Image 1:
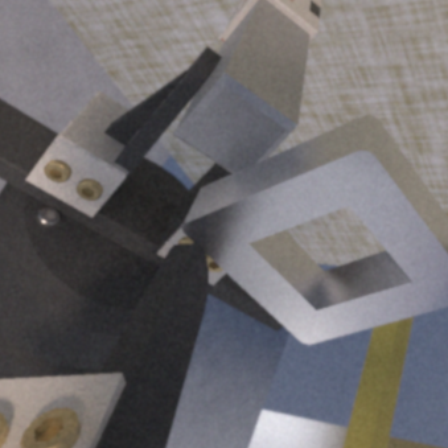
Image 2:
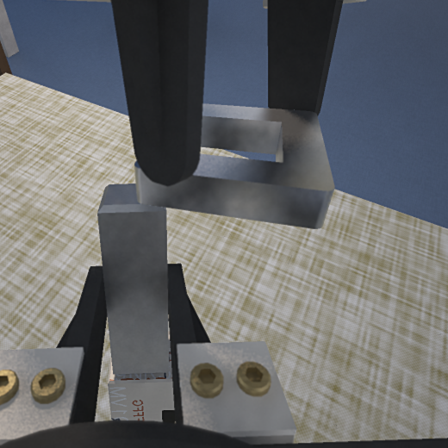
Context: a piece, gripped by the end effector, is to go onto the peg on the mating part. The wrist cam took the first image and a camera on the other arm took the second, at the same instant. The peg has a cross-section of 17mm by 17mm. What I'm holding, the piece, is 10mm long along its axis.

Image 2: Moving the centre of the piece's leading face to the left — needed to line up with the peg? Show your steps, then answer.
Leading end at (232, 169), peg at (133, 193)
Gap along the axis ≈ 5.8 mm
Pushed straight on, it lands at (230, 190)
Its miss has a component of 97.9 px to the right
Scale that way ≈ 3.77 px/mm
Offset = 97.9 / 3.77 = 26.0 mm
Answer: Yes
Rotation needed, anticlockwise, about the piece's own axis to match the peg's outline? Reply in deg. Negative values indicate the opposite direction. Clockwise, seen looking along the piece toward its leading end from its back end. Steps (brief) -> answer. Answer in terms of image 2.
Across its leading end, its midline runs from (157, 161) to (314, 179)
Matched to the peg, that would run from (155, 172) to (309, 166)
So it's rolled about 17° clockwise
Answer: 17
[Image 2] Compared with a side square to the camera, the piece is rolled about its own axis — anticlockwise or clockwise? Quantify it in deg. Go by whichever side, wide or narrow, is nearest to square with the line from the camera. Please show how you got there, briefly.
Across its leading end, its midline runs from (157, 161) to (314, 179)
Square to the camera, that would run from (157, 162) to (314, 177)
So it's rolled about 2° clockwise
Answer: 2 deg clockwise
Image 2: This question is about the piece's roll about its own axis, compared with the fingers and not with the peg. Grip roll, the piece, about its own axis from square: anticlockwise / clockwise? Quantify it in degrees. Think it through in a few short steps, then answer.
Across its leading end, its midline runs from (157, 161) to (314, 179)
Square in the fingers, that would run from (175, 145) to (306, 200)
So it's rolled about 30° anticlockwise
Answer: 30 deg anticlockwise
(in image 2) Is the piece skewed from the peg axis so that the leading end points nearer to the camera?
No
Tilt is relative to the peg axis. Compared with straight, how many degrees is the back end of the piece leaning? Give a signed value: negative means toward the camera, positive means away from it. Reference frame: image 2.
-12°
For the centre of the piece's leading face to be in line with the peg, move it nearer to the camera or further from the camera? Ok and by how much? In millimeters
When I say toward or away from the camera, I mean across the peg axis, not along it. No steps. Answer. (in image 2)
2.2 mm nearer
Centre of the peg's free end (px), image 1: (234, 133)
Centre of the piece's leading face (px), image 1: (338, 223)
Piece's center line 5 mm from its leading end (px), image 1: (334, 243)
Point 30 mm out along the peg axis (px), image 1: (198, 237)
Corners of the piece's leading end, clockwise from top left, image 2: (174, 130), (308, 143), (323, 231), (134, 203)
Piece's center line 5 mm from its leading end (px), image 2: (234, 152)
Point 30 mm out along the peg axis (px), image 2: (126, 74)
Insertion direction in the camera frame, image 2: [0.03, 0.93, 0.38]
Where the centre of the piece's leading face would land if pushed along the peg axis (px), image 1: (338, 205)
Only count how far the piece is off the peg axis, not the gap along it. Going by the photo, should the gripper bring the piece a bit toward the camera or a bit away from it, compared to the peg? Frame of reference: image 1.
A bit toward the camera, 13.6 mm.
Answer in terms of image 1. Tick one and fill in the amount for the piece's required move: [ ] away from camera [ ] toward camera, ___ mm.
Toward camera, 13.6 mm
